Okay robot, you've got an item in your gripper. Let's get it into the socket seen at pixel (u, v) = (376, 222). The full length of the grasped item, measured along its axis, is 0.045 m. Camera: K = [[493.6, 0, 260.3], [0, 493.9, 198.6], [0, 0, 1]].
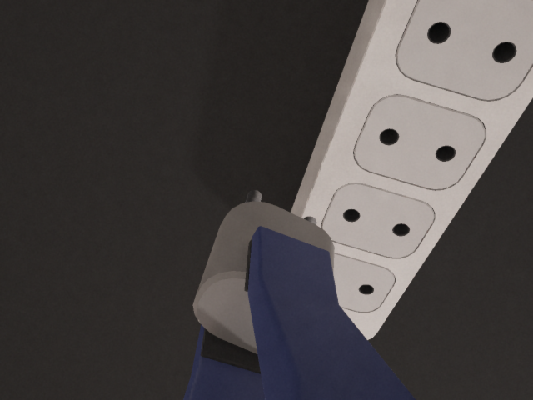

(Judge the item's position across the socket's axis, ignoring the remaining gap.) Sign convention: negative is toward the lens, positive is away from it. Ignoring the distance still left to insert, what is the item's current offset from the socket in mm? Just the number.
-24

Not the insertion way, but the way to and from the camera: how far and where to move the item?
24 mm farther from the camera

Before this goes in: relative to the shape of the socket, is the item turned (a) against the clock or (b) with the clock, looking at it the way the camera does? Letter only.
b

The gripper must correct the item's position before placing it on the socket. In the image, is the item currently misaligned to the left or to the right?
To the left

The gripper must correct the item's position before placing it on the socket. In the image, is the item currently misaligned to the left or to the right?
To the left

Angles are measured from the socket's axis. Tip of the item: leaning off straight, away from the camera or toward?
Away

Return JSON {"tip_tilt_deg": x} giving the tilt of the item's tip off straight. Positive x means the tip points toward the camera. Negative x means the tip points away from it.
{"tip_tilt_deg": -2}
